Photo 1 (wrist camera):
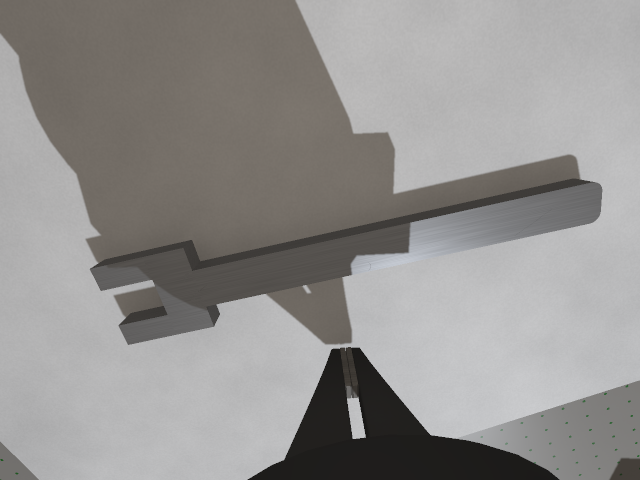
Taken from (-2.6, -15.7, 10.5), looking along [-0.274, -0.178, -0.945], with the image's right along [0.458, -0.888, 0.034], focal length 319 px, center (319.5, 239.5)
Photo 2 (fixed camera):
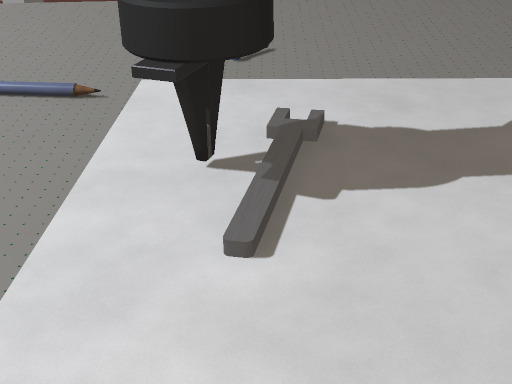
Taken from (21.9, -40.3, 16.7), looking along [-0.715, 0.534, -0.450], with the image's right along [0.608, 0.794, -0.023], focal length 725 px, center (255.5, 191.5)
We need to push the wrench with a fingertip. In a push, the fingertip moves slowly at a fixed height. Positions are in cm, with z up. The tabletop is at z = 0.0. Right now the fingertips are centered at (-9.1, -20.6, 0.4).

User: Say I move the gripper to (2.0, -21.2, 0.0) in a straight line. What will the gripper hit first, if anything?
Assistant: The wrench
